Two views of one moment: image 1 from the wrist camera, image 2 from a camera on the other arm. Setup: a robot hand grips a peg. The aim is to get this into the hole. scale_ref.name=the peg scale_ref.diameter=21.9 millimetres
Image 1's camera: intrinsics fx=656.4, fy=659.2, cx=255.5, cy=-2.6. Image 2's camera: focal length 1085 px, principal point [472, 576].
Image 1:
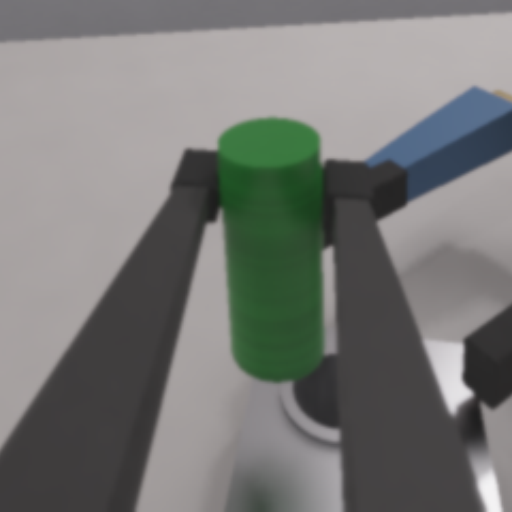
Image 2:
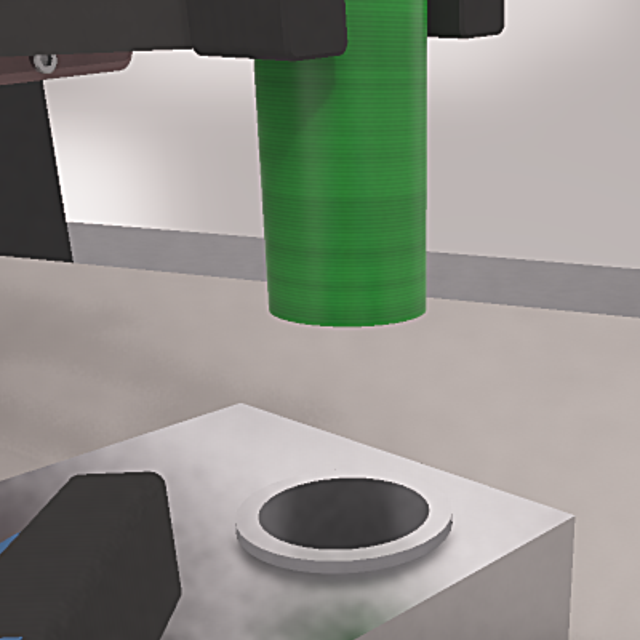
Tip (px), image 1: [277, 343]
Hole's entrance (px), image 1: [337, 389]
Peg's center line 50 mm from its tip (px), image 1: [269, 147]
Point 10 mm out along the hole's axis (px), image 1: [338, 357]
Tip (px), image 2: [348, 308]
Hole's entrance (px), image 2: [344, 511]
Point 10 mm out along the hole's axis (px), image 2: [340, 441]
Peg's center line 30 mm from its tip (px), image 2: [341, 71]
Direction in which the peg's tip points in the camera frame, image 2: [-0.02, 0.90, 0.44]
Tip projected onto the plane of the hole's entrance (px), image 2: [355, 459]
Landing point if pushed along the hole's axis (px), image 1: [277, 422]

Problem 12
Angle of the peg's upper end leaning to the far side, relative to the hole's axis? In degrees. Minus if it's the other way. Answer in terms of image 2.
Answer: 2.0

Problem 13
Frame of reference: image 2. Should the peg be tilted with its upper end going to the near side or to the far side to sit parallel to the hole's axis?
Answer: Near side

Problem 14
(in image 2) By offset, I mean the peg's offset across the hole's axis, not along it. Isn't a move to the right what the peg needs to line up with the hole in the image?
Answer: No

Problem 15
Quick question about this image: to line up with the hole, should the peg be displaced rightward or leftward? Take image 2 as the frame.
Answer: It should be displaced leftward.

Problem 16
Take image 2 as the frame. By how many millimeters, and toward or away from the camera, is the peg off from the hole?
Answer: 18.0 mm away from the camera.
